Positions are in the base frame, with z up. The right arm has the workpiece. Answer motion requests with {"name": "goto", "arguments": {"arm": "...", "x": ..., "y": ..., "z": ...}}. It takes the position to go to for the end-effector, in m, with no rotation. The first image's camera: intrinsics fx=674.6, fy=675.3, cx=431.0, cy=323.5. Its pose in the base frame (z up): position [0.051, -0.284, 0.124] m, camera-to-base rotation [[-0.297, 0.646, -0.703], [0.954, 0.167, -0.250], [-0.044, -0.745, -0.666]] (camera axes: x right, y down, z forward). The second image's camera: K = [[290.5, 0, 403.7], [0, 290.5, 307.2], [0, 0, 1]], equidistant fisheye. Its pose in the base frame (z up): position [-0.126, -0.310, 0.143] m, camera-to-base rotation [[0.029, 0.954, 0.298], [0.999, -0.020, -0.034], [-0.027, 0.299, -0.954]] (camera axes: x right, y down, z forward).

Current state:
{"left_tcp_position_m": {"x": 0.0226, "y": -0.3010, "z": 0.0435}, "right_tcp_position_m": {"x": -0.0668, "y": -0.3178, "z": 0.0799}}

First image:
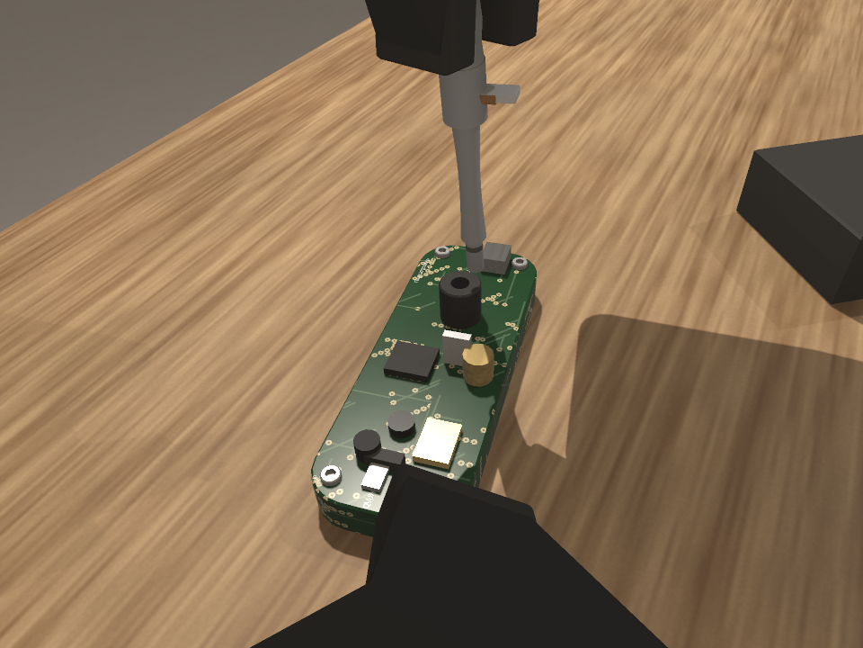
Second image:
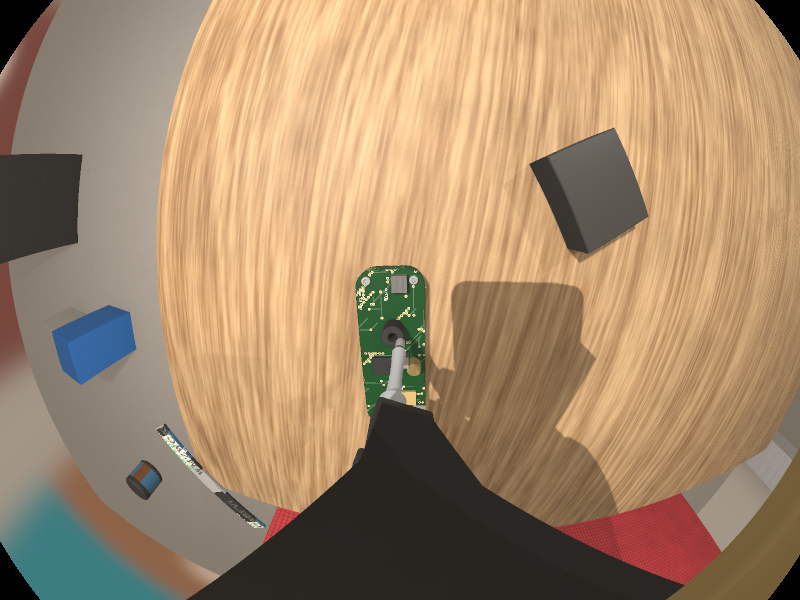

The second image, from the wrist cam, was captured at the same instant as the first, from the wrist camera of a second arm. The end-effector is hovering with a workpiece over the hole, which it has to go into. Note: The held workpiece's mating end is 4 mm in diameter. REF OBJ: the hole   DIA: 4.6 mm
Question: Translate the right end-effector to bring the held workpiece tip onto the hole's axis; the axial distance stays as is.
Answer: {"name": "goto", "arguments": {"arm": "right", "x": -0.0666, "y": -0.3217, "z": 0.0799}}
